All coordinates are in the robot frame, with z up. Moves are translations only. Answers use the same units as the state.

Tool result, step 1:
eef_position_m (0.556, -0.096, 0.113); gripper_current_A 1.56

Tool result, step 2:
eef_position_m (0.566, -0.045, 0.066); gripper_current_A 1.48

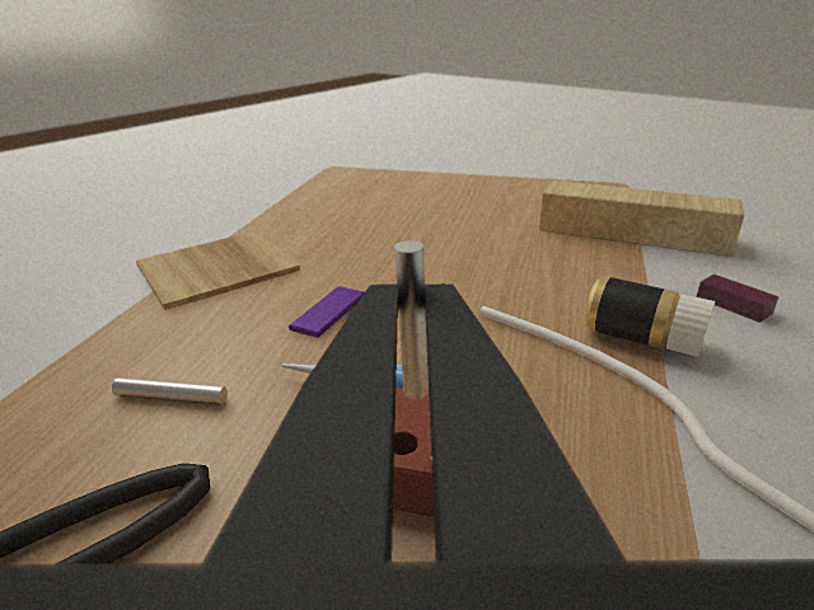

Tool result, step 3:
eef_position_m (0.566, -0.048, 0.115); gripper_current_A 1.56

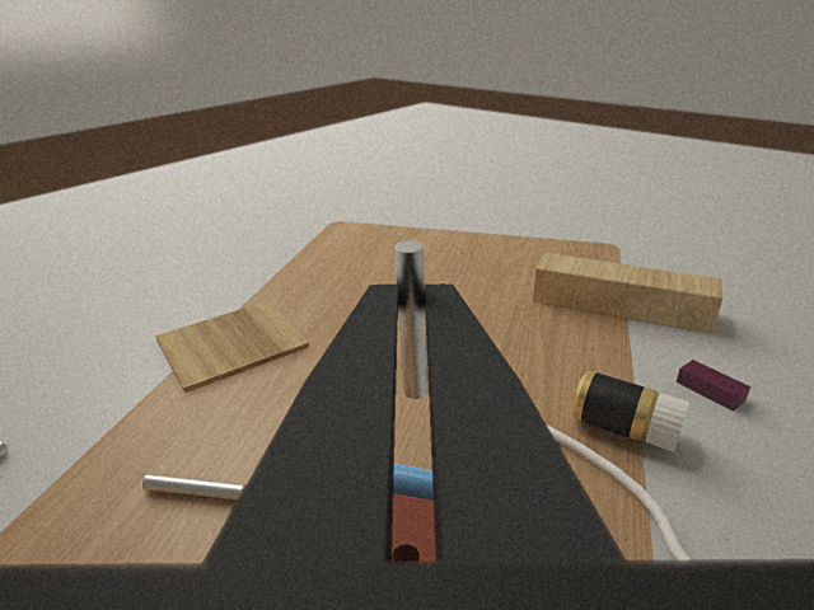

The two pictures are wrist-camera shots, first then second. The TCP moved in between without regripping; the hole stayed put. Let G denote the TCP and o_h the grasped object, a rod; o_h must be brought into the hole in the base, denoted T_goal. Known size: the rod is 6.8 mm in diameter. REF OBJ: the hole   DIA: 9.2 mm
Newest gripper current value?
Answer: 1.56 A

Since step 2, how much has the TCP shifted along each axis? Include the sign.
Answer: (0.000, -0.003, 0.049)

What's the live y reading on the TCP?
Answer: -0.048 m
